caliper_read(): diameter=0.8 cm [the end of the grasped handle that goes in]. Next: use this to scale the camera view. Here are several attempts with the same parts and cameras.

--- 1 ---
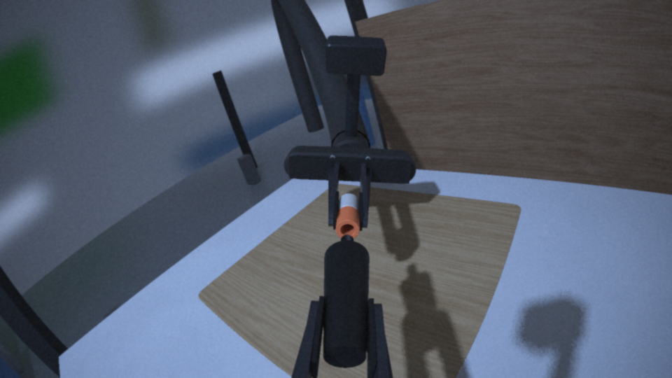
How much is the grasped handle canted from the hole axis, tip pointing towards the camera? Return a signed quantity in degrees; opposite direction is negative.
0
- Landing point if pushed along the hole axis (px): (347, 224)
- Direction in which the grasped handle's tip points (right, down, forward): [0.05, -0.44, 0.90]

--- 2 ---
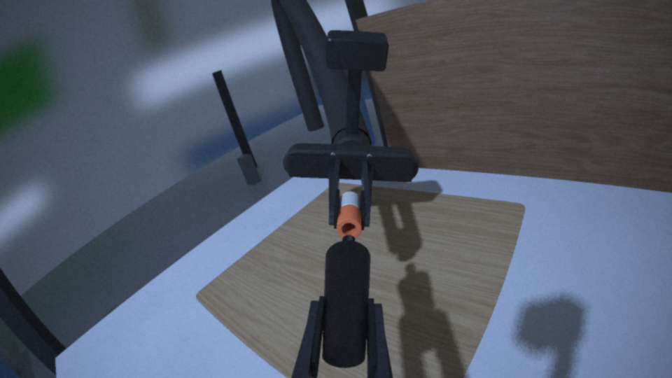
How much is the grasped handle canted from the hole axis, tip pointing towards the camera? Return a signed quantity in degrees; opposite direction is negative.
0
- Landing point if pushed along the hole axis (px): (349, 229)
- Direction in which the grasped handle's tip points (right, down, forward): [0.06, -0.44, 0.90]

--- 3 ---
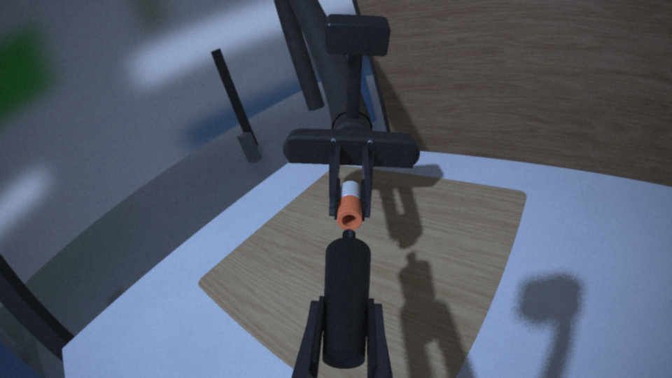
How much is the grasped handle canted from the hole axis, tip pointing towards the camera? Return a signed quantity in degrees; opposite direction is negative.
0
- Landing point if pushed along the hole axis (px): (349, 220)
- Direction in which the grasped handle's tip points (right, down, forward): [0.06, -0.51, 0.86]

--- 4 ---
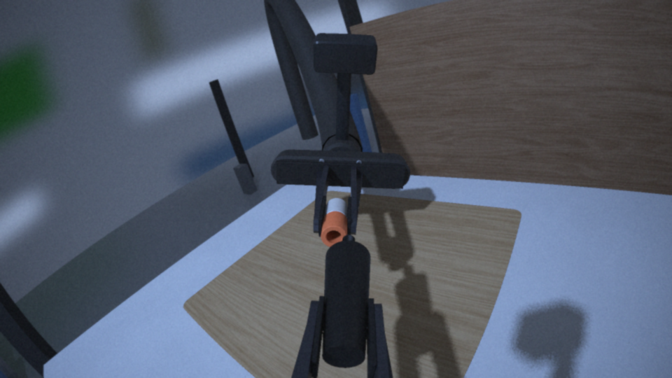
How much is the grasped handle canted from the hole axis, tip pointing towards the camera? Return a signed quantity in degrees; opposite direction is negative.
+2
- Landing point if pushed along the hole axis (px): (348, 238)
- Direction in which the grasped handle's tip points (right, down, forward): [0.06, -0.44, 0.90]
